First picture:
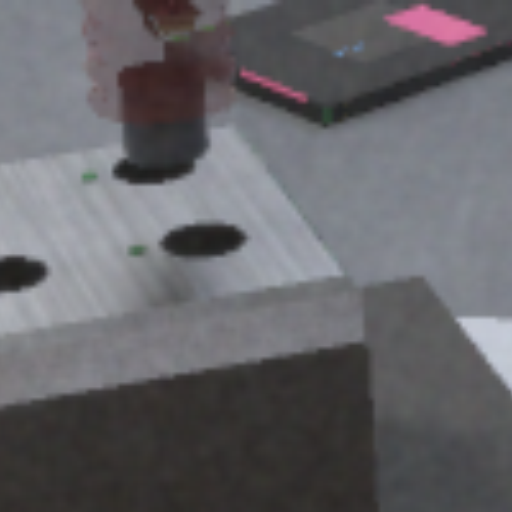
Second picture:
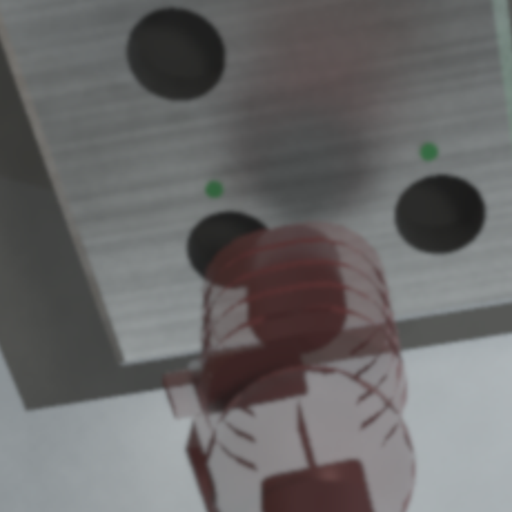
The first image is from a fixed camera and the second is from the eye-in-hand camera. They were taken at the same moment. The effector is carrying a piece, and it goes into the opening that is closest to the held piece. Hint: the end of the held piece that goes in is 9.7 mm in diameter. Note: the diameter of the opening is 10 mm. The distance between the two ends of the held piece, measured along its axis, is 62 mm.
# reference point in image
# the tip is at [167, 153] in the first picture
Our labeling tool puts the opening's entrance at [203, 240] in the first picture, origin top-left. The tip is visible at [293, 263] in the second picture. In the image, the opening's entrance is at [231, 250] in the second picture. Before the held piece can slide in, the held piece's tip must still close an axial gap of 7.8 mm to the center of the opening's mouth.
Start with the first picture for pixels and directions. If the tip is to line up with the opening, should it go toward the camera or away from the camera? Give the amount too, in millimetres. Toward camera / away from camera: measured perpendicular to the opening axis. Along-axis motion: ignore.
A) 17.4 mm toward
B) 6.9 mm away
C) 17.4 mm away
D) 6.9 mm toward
D
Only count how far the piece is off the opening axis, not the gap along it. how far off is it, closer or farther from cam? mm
farther, 6.9 mm
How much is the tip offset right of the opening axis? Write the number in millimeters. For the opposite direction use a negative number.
-3.3
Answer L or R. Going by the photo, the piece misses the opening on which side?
L
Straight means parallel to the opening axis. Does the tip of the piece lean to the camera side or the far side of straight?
It leans to the camera side, by 5°.
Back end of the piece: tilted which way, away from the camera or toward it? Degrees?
Away from the camera, 5°
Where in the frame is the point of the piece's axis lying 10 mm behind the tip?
[160, 66]
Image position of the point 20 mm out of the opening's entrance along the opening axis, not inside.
[191, 70]
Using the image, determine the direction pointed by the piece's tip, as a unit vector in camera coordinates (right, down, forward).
[0.08, 0.85, 0.51]
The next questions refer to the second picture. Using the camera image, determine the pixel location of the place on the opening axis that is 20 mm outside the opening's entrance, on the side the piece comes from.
[215, 358]
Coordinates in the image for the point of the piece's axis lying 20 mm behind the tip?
[303, 380]
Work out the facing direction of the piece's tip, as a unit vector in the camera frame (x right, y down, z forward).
[-0.09, -0.52, 0.85]
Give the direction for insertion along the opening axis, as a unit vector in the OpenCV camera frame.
[-0.01, -0.52, 0.85]
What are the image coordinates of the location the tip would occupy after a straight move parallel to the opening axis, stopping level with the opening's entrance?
[295, 225]
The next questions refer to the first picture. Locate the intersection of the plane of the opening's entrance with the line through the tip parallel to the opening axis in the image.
[172, 218]
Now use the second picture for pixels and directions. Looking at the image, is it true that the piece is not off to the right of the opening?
No
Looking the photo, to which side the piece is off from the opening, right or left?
Right
